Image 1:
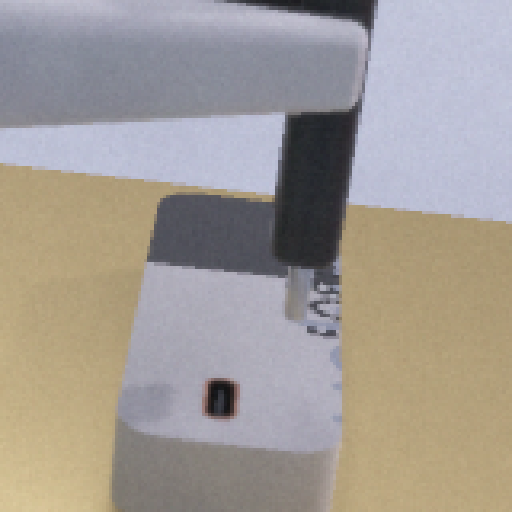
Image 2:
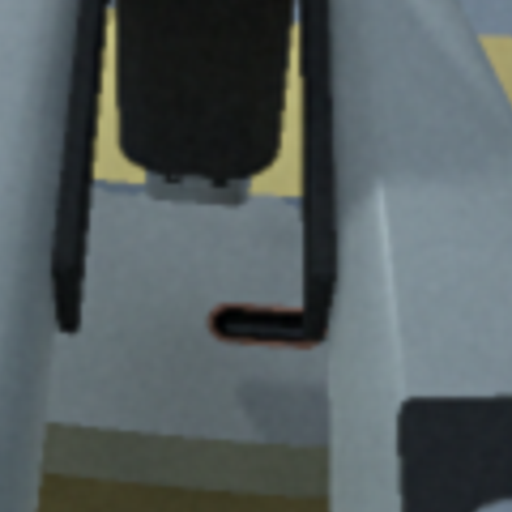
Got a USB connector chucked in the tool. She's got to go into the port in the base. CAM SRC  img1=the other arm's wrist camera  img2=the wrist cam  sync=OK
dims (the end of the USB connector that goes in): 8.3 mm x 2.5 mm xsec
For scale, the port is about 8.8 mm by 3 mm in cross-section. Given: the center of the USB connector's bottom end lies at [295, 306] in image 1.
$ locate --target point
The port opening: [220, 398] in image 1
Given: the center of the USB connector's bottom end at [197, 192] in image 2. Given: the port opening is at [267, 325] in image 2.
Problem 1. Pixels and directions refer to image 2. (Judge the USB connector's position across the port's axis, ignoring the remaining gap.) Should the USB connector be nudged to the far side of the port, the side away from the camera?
No
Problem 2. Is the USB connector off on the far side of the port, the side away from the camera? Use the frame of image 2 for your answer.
Yes
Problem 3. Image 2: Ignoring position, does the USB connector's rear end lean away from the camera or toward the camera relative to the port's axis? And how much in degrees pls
0.0°
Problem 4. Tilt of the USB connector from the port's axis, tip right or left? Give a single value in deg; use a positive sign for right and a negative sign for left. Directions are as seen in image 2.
0.0
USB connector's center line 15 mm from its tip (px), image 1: [313, 174]
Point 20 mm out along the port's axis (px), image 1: [241, 224]
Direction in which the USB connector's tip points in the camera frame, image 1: [-0.09, 0.85, 0.52]
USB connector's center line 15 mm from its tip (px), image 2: [201, 77]
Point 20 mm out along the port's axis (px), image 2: [282, 190]
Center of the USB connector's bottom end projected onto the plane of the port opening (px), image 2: [194, 249]
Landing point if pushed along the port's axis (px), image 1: [285, 378]
